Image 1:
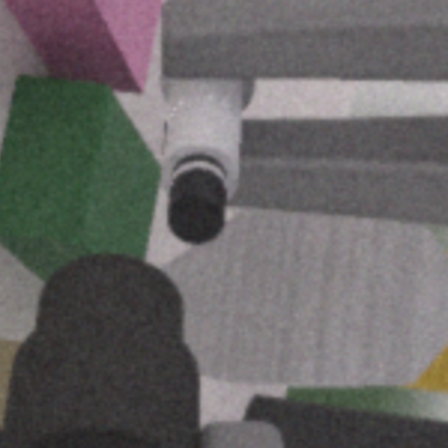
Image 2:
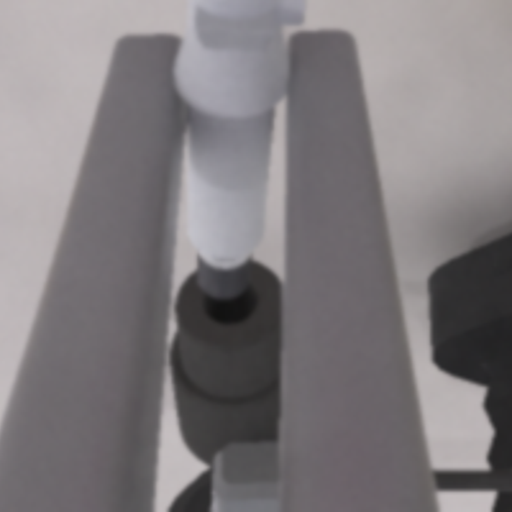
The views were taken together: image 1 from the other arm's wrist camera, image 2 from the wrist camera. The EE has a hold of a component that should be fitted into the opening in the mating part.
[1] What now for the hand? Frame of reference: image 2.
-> Swing the component's rear end 5° to the left and 3° further from the camera, pivoting on its leading end. Shift the component 7.6 mm further from the camera. Then push it straight in.
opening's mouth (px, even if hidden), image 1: [111, 308]
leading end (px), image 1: [195, 220]
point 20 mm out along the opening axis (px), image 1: [121, 184]
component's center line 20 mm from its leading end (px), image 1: [203, 128]
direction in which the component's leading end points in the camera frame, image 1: [-0.04, 0.55, -0.84]
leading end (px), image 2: [224, 276]
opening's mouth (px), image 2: [230, 300]
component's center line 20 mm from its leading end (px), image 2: [229, 154]
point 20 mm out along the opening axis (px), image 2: [219, 187]
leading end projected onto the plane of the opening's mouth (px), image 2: [232, 356]
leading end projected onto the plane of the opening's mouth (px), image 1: [194, 313]
